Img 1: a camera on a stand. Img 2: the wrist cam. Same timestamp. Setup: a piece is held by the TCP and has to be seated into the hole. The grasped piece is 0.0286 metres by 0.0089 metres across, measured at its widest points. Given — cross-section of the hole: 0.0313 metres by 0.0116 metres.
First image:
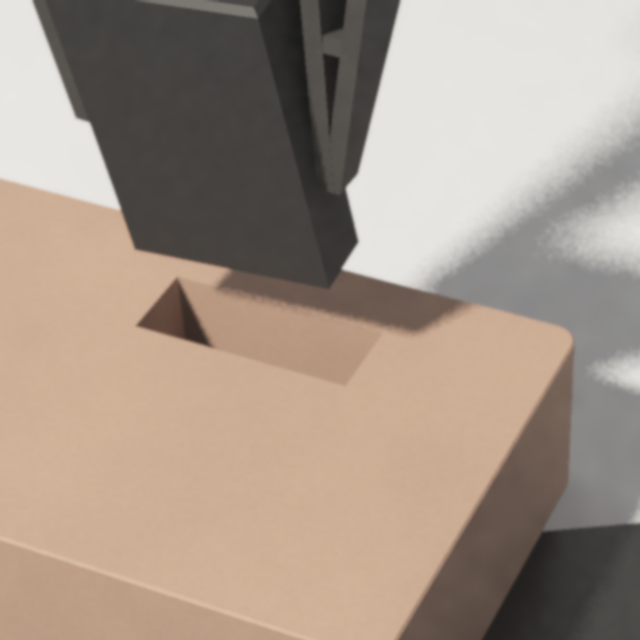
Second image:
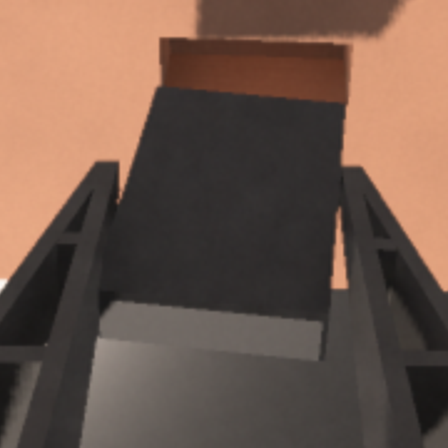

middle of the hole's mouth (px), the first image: (258, 329)
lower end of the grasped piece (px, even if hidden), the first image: (247, 250)
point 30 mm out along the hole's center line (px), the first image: (239, 140)
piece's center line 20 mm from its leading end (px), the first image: (210, 127)
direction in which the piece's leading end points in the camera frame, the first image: [0.15, 0.64, 0.75]
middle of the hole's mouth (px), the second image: (255, 71)
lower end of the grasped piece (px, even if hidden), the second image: (251, 114)
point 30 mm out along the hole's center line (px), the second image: (251, 177)
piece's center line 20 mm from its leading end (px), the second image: (233, 204)
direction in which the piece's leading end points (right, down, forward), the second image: [0.09, -0.64, 0.76]
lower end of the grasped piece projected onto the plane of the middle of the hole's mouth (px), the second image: (253, 72)
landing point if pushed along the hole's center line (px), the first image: (255, 329)
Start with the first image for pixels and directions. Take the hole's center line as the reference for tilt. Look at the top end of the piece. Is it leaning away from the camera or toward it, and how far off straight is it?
Toward the camera, 3.4 degrees
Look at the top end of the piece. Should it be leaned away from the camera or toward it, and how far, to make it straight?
Away from the camera, 3.4 degrees
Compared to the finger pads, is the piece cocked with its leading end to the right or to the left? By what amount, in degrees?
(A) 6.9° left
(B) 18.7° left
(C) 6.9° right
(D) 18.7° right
C
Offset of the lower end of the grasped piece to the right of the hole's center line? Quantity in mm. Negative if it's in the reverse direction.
-0.4
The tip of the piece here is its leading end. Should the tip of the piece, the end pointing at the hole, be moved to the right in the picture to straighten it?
No
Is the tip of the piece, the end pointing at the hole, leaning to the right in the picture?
Yes
